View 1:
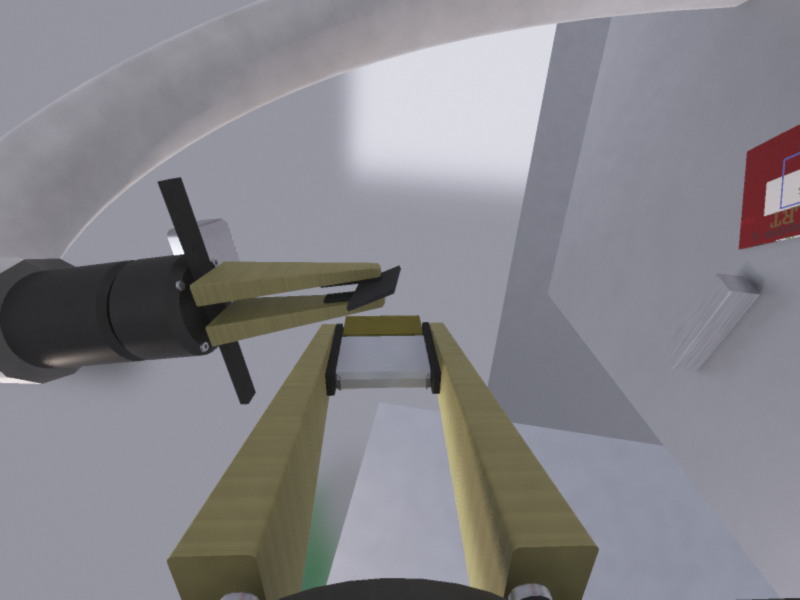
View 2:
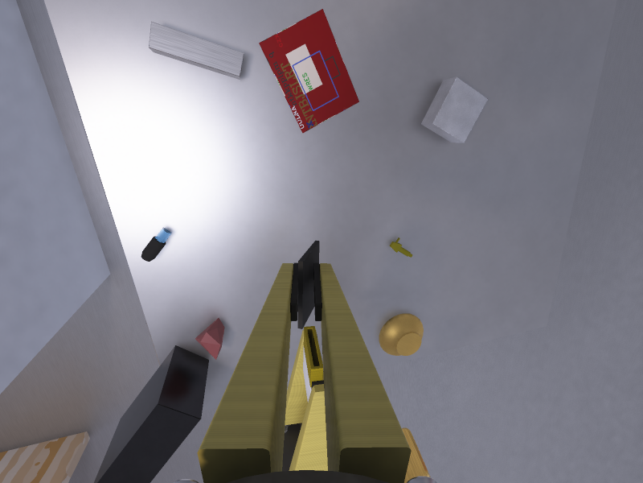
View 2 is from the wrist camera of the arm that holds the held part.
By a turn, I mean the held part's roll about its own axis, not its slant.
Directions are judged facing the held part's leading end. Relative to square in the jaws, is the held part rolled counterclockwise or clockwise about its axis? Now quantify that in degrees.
counterclockwise, 17.8 deg
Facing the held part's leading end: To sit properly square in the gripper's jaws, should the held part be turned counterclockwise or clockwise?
clockwise
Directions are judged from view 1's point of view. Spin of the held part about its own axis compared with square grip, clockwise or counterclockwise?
counterclockwise
